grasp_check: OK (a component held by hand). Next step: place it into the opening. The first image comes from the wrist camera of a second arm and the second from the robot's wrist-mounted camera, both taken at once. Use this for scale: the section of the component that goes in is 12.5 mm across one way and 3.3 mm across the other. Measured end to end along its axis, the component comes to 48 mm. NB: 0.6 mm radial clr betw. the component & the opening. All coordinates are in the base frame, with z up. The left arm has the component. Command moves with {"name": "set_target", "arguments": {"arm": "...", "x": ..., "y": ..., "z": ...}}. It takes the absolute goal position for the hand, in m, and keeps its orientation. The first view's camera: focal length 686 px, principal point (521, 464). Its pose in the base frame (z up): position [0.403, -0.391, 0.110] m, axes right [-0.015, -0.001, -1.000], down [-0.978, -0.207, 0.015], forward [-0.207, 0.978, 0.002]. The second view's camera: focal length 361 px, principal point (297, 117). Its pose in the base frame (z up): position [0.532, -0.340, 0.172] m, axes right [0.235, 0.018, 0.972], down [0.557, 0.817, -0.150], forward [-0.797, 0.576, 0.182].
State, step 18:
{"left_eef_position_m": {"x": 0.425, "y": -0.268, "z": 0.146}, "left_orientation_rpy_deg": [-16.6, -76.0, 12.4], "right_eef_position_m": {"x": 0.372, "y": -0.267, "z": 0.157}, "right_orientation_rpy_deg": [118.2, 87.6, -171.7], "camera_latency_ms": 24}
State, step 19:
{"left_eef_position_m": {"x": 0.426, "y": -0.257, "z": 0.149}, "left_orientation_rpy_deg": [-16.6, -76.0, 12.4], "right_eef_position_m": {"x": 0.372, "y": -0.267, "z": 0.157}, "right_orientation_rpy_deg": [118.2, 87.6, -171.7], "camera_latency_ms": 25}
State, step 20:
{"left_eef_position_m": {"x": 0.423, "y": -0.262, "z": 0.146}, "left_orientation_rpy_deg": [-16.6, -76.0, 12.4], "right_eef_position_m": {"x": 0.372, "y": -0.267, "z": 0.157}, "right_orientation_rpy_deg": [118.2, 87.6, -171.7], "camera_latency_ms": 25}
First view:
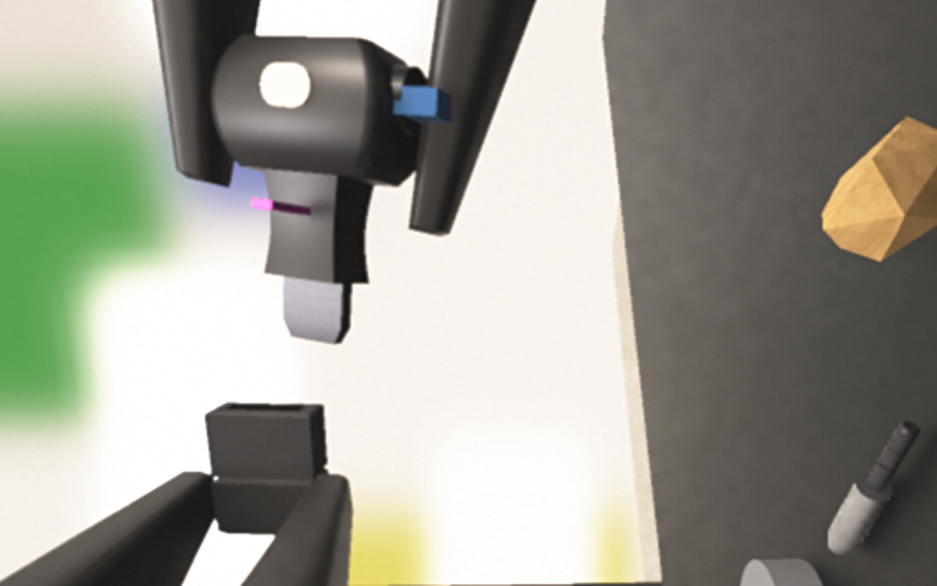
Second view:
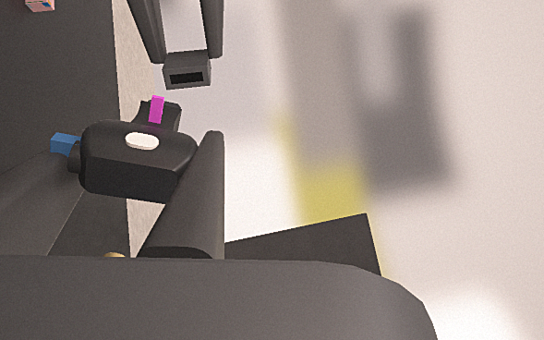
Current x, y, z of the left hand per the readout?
{"x": 0.423, "y": -0.262, "z": 0.146}
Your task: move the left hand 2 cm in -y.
{"name": "set_target", "arguments": {"arm": "left", "x": 0.423, "y": -0.282, "z": 0.146}}
